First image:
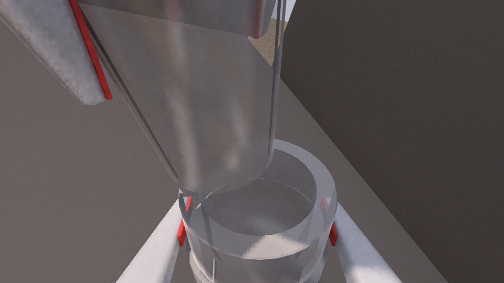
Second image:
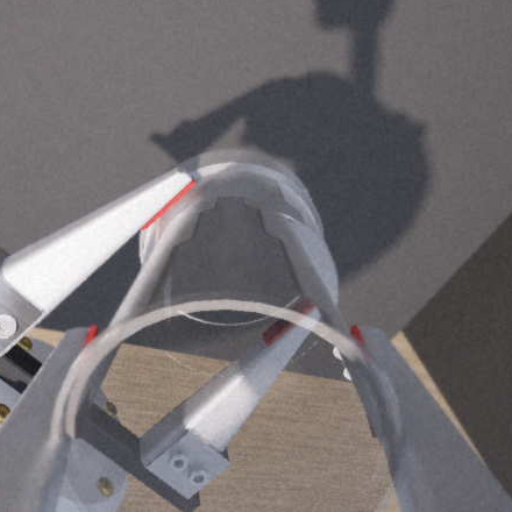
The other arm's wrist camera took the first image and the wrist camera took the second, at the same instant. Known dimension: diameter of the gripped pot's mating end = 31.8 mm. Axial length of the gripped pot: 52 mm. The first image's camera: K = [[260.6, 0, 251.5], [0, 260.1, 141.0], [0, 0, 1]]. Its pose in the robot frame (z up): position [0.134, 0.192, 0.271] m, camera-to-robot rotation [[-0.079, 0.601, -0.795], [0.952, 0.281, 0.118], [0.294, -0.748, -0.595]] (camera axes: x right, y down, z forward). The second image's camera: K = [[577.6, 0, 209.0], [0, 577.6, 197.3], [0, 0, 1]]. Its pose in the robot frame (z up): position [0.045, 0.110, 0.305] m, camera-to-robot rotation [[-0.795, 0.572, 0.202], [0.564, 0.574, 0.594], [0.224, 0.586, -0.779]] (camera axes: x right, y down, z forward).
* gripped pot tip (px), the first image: (220, 152)
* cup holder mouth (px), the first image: (257, 183)
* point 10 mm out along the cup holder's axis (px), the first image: (258, 158)
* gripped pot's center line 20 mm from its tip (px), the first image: (207, 93)
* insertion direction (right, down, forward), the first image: [0.00, 0.79, 0.62]
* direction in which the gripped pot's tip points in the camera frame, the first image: [0.09, 0.77, 0.63]
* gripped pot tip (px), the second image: (230, 266)
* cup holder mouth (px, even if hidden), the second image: (239, 298)
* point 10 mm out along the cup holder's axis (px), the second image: (242, 324)
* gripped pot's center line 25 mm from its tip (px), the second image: (228, 334)
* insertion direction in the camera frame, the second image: [-0.03, -0.40, 0.91]
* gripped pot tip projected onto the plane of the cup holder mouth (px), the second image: (228, 251)
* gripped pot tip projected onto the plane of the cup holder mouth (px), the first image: (222, 168)
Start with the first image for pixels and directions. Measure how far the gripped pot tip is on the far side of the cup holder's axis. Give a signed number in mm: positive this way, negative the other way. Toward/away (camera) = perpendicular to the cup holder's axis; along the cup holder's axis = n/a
+7.1
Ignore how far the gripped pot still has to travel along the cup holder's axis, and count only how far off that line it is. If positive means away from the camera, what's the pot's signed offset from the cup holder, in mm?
+7.1 mm
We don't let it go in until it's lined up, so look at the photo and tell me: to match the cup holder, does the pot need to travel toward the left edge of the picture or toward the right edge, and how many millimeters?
Toward the right edge, 10.6 mm
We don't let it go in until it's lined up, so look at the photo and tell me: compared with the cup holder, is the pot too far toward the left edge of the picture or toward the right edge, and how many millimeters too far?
Toward the left edge, 10.6 mm
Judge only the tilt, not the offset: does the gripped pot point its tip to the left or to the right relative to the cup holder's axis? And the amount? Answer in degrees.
5.3° right
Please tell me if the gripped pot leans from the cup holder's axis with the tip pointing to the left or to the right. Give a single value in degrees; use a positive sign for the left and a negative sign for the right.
-5.3
